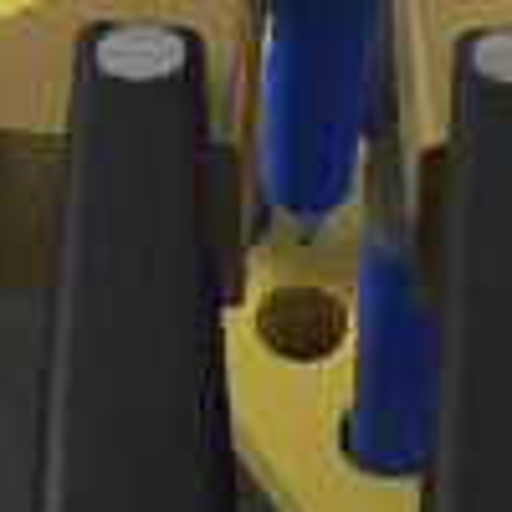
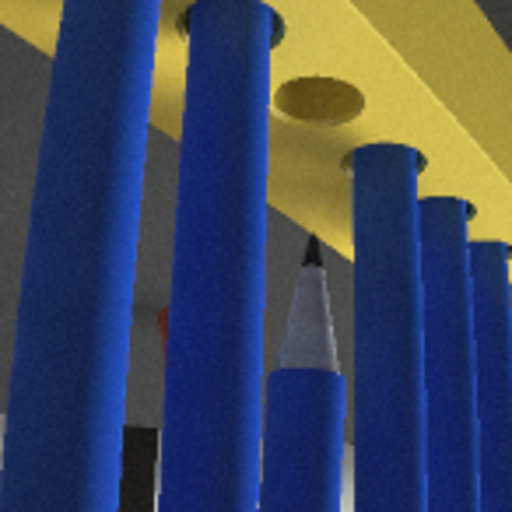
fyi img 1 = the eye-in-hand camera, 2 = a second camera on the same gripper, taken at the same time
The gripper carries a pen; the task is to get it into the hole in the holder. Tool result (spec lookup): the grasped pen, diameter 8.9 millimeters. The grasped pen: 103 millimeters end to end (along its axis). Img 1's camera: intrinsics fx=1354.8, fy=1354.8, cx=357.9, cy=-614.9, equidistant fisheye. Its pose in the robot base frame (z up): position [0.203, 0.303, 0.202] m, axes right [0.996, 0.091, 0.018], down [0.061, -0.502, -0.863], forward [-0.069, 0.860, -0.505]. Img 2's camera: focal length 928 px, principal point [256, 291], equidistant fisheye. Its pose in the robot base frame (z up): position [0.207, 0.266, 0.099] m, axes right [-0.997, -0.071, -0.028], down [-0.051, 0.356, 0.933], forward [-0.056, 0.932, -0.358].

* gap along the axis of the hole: 16 mm
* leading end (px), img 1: [304, 243]
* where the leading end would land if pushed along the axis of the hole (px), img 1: [306, 292]
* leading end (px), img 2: [313, 235]
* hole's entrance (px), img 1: [304, 321]
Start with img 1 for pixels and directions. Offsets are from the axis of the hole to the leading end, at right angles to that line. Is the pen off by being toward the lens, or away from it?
Away from the lens, 4 mm.
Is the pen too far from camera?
Yes
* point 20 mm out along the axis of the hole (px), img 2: [316, 251]
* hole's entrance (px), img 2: [316, 103]
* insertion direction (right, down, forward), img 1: [-0.02, 0.86, 0.51]
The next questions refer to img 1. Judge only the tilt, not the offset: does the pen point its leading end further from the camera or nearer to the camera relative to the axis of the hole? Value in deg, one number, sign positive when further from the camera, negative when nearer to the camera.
0
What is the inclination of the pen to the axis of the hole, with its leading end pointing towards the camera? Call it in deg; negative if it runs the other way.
0
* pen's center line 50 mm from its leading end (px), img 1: [321, 18]
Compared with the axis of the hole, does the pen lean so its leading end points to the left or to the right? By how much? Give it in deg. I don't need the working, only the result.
left, 2 degrees
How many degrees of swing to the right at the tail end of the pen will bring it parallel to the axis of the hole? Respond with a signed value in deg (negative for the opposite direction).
-2
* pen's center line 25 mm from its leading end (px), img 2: [303, 440]
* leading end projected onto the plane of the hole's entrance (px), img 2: [313, 120]
